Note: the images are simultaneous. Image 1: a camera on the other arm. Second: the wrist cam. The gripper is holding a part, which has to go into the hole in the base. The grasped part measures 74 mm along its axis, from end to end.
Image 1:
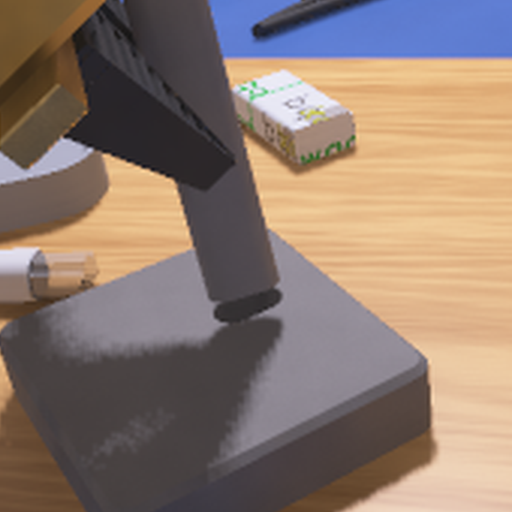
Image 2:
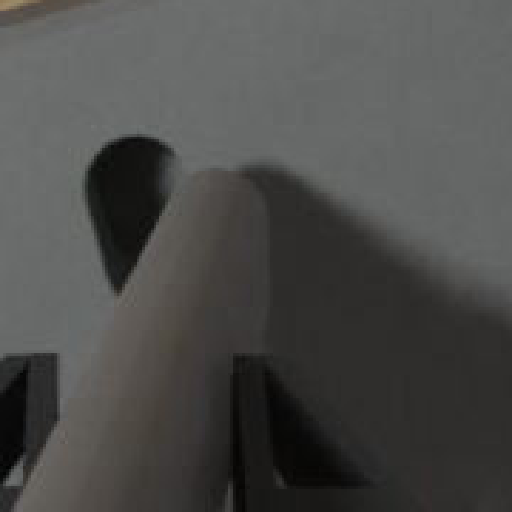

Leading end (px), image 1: (244, 288)
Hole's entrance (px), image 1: (247, 303)
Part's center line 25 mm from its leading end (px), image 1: (216, 187)
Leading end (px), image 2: (217, 259)
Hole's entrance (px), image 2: (146, 224)
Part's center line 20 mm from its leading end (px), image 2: (186, 346)
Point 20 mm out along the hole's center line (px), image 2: (152, 288)
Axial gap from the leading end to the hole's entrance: 9 mm
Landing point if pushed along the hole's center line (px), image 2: (211, 233)
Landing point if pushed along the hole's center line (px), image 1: (250, 319)
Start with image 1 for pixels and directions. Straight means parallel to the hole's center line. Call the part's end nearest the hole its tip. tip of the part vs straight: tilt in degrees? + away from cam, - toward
-11°
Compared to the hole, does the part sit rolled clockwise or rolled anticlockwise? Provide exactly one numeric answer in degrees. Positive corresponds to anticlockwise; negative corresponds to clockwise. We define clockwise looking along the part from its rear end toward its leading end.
-16
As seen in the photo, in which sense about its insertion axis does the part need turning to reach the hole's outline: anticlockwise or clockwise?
anticlockwise
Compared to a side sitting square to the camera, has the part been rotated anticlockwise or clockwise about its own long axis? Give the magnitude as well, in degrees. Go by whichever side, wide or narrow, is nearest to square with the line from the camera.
4 degrees anticlockwise
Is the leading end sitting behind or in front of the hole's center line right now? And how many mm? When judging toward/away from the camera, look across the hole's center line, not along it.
6 mm in front
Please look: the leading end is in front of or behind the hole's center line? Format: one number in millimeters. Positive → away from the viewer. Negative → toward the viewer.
-6
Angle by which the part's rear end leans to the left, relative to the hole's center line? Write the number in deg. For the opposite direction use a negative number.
+4
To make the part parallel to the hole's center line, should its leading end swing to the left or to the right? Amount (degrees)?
4 degrees left
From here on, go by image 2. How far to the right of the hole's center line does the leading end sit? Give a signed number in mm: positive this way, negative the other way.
+6
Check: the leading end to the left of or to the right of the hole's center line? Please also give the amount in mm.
6 mm right
